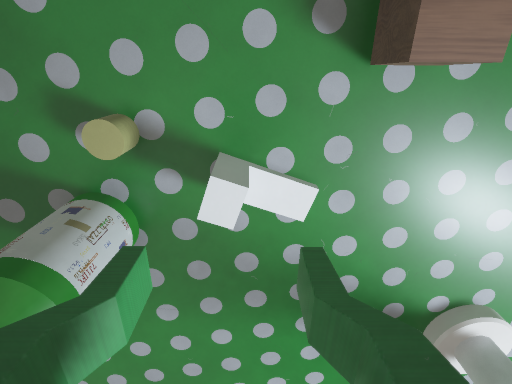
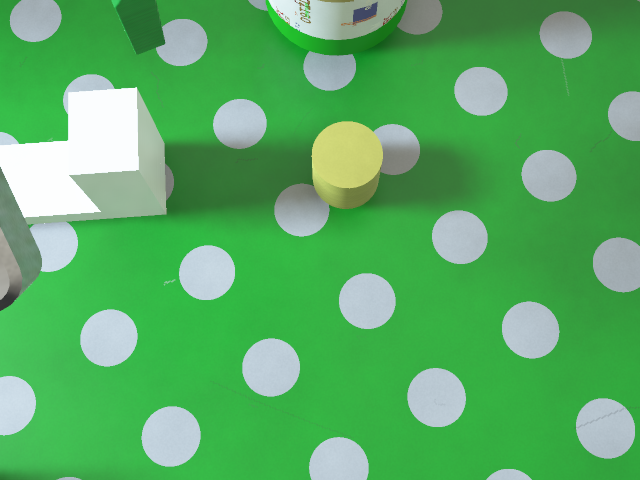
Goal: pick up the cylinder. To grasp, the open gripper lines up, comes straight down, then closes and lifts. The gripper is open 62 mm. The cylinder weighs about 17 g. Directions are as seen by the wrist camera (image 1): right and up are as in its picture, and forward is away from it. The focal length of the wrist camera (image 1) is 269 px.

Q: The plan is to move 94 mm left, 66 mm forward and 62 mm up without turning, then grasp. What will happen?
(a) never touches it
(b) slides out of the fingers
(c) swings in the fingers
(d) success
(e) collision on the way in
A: a

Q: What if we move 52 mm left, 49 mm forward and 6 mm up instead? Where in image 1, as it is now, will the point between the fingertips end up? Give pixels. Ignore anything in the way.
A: (146, 235)

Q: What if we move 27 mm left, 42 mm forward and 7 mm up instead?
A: (186, 234)

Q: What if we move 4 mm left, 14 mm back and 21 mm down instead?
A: (208, 336)

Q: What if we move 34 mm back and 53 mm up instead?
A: (210, 119)
